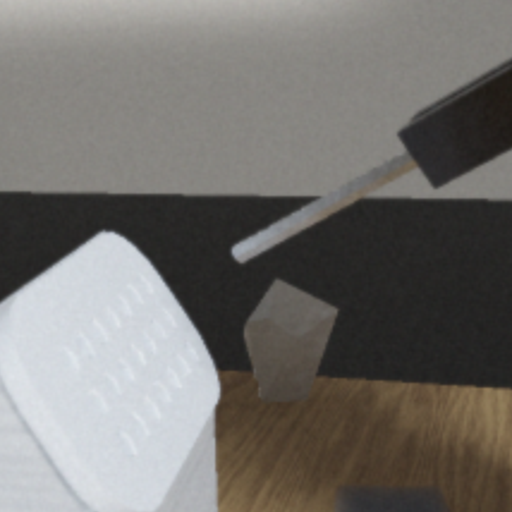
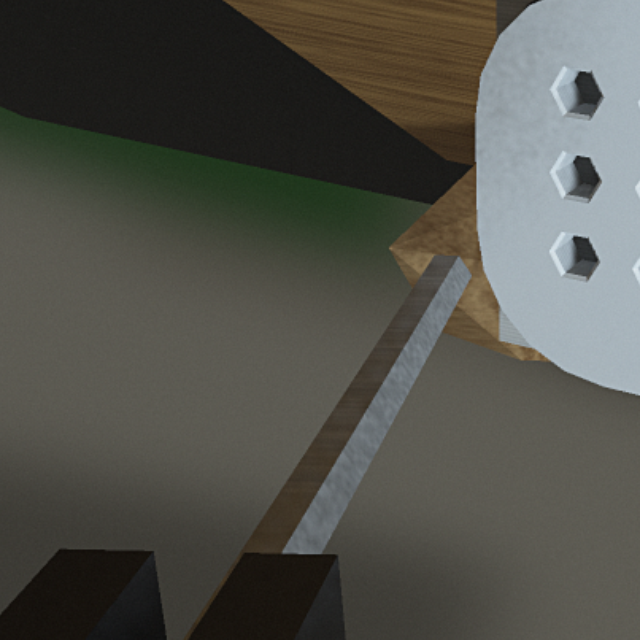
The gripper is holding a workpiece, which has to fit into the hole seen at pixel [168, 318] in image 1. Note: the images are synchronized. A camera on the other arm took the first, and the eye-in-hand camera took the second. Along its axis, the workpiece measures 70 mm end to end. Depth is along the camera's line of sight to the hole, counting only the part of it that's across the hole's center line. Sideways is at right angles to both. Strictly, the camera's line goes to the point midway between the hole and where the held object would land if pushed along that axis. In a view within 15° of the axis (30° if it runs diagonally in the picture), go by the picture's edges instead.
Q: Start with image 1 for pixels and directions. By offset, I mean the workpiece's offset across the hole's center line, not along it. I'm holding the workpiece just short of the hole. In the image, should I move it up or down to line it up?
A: down
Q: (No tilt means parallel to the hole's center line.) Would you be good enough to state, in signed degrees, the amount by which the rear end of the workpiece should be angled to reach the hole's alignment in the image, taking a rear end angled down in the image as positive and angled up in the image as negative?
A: -4°
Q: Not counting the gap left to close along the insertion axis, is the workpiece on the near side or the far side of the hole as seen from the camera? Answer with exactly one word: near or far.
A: far
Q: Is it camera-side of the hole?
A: No.
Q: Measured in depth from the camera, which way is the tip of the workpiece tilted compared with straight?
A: Away from the camera
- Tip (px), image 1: [237, 254]
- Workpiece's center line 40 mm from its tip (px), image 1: [386, 172]
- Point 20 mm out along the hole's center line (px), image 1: [244, 269]
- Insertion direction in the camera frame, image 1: [-0.78, 0.57, 0.27]
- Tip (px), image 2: [448, 273]
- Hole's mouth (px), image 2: [575, 177]
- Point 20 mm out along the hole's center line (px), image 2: [468, 243]
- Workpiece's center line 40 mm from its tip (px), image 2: [286, 545]
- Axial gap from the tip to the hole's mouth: 20.2 mm
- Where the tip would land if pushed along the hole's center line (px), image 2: [558, 203]
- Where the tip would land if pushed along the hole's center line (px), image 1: [162, 304]
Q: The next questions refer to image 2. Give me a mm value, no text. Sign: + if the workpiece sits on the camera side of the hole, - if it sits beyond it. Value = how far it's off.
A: -3.4
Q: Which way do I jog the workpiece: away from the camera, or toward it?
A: toward
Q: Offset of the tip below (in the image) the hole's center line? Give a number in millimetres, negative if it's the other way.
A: 1.3
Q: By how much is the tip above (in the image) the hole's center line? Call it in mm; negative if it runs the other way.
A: -1.3
